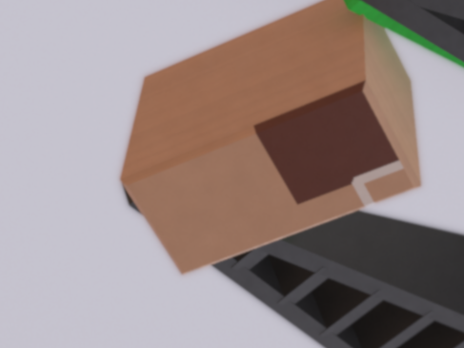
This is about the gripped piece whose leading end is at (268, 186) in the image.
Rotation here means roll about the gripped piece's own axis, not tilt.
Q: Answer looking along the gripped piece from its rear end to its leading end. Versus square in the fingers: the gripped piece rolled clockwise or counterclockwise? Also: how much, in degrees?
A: counterclockwise, 20 degrees

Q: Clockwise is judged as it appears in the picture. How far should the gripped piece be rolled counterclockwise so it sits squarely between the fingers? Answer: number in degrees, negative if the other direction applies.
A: 20

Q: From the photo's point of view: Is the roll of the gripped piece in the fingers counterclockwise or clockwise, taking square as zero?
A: clockwise
